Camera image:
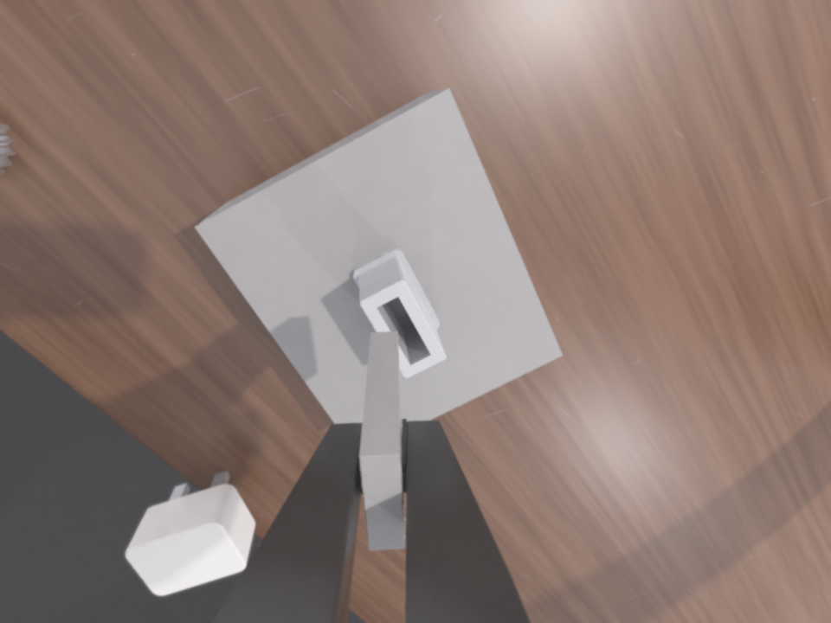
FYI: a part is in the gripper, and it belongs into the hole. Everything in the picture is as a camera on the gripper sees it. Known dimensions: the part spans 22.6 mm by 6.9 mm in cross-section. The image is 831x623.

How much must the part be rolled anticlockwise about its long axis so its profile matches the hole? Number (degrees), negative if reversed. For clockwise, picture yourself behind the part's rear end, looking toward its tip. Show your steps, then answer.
Across its tip, its midline runs from [373, 370] to [399, 369]
Matched to the hole, that would run from [375, 374] to [398, 364]
So it's rolled about 25° clockwise
Answer: 25
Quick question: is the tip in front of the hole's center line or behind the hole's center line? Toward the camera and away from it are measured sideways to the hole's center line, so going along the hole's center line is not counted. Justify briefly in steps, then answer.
Tip at [386, 369], hole at [404, 332]
Gap along the axis ≈ 27.3 mm
Pushed straight in, it lands at [381, 326]
Its miss has a component of 9.1 px toward the viewer
Scale that way ≈ 2.86 px/mm
Offset = 9.1 / 2.86 = 3.2 mm
Answer: In front
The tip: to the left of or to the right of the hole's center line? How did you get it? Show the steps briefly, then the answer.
Tip at [386, 369], hole at [404, 332]
Gap along the axis ≈ 27.3 mm
Pushed straight in, it lands at [381, 326]
Its miss has a component of 21.9 px to the left
Scale that way ≈ 3.16 px/mm
Offset = 21.9 / 3.16 = 6.9 mm
Answer: Left
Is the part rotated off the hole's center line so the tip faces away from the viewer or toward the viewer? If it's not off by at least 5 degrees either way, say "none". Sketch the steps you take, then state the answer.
If it were straight, the part would be seen about 30° from end-on
It's seen about 31° from end-on
Its rear end leans 31 - 30 = 1° away from the viewer, so its tip points toward the viewer
Answer: none
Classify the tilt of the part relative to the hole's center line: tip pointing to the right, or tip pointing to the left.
Right
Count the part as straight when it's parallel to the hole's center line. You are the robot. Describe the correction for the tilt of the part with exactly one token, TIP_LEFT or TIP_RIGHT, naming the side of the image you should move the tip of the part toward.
TIP_LEFT
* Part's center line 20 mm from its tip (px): [385, 415]
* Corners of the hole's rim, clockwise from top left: [376, 307], [398, 296], [431, 355], [410, 365]
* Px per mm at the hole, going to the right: 3.1
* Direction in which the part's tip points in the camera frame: [-0.04, -0.42, 0.91]
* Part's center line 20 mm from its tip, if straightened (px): [392, 413]
